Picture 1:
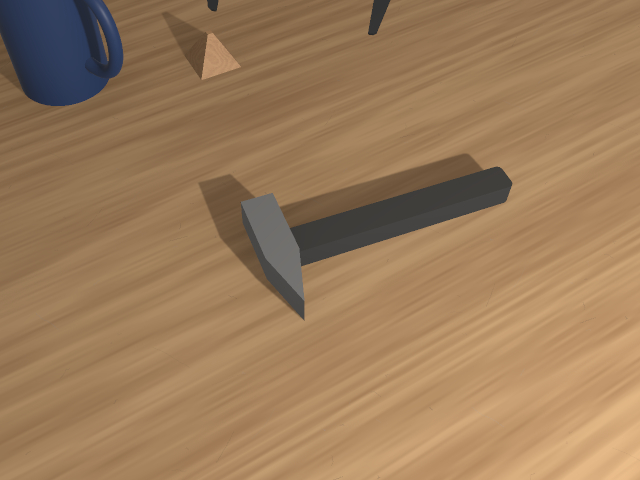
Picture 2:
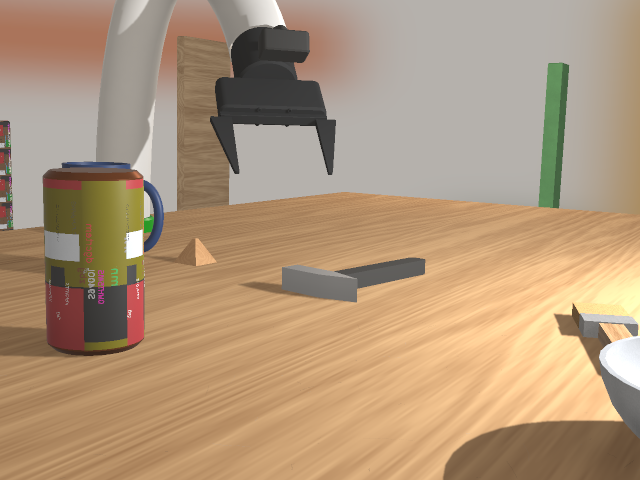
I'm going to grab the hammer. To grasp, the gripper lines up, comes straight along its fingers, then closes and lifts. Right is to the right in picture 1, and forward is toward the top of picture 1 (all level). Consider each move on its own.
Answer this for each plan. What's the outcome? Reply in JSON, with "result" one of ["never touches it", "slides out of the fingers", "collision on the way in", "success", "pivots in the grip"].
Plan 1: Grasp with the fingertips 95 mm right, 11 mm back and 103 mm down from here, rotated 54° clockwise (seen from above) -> {"result": "collision on the way in"}
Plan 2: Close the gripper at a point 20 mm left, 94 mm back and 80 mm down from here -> {"result": "never touches it"}
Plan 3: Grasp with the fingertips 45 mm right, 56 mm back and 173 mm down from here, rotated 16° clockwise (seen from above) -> {"result": "collision on the way in"}
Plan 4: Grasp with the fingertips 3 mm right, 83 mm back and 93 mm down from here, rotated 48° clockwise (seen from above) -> {"result": "success"}
